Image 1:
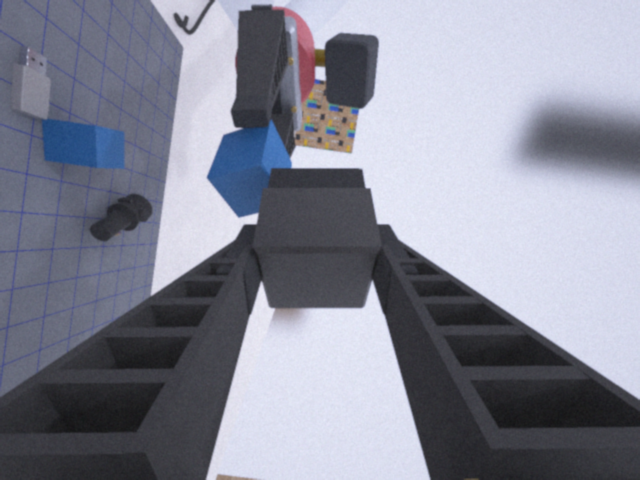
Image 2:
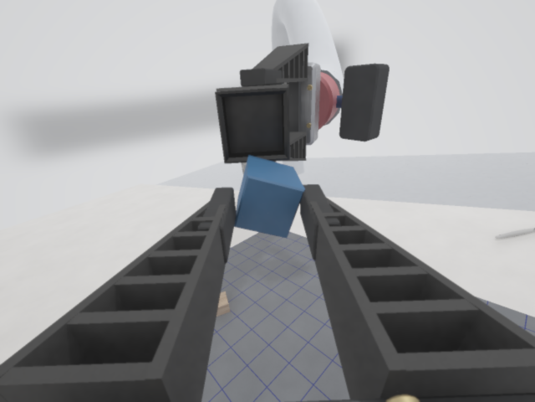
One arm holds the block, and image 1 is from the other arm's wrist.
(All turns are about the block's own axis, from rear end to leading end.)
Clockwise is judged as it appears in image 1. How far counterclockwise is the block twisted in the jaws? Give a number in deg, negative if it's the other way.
18
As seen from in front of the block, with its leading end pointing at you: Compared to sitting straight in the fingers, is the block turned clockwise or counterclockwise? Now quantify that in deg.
Counterclockwise, 18°
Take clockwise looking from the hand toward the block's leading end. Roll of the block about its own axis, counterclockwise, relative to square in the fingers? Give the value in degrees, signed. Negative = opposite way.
-18
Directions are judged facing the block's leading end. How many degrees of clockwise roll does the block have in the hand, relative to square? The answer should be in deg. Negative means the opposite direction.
-18
